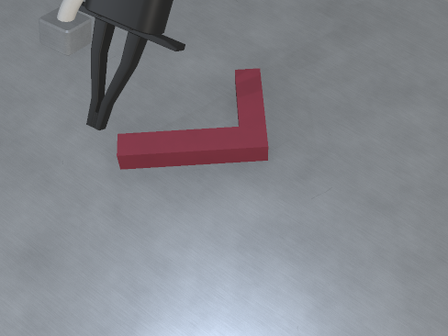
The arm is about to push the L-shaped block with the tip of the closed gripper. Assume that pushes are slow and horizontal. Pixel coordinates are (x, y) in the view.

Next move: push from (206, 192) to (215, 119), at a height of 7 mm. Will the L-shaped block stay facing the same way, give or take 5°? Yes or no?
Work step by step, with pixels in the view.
In the view, it goes mostly up.
The center of mass is at (212, 132).
The push's line passes through the center of mass.
Pushing up, through the center of mass, slides it with almost no turn.
Answer: Yes
